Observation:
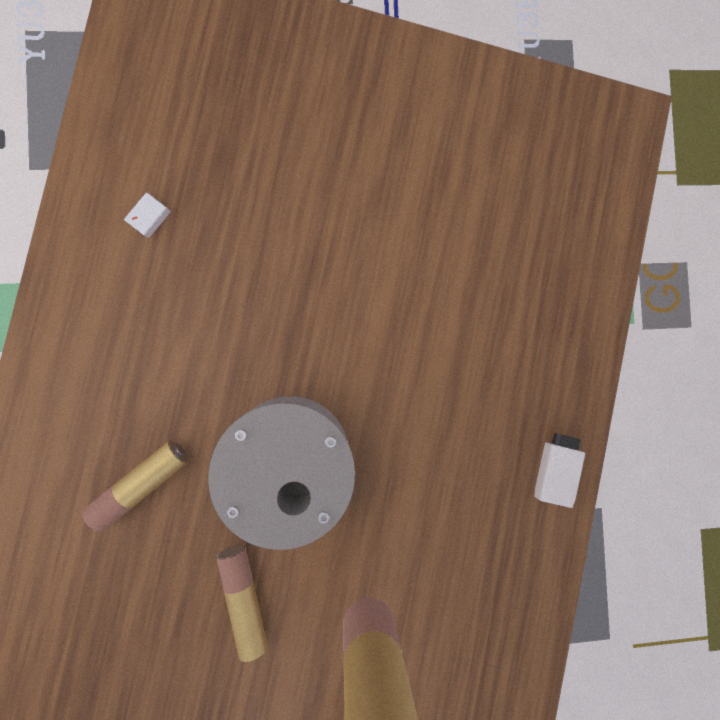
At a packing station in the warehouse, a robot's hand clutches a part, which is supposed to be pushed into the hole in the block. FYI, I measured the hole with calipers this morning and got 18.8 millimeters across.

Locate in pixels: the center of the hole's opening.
(293, 498)

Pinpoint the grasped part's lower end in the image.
(368, 623)

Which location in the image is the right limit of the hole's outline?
(310, 497)

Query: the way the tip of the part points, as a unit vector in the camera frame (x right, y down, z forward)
[-0.05, 0.10, 0.99]

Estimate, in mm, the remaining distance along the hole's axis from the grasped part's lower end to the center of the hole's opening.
87.0 mm

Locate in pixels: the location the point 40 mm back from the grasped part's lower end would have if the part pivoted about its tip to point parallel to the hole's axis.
(384, 716)

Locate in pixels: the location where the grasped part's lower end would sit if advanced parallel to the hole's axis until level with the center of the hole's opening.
(351, 528)

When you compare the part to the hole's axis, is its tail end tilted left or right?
left

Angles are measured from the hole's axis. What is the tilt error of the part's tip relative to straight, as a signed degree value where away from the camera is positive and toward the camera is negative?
+4°

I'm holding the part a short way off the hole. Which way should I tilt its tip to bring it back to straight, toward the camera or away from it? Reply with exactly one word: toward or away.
toward

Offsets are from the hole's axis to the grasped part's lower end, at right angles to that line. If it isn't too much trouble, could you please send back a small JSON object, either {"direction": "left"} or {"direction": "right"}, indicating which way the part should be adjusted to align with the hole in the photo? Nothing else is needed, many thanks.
{"direction": "left"}

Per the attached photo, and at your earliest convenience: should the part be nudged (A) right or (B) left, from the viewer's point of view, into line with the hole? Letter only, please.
B

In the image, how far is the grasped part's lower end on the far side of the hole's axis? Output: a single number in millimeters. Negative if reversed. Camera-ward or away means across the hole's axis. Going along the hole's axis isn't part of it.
17.8

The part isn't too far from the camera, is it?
Yes, it is.

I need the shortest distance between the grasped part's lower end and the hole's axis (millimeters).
36.5 mm
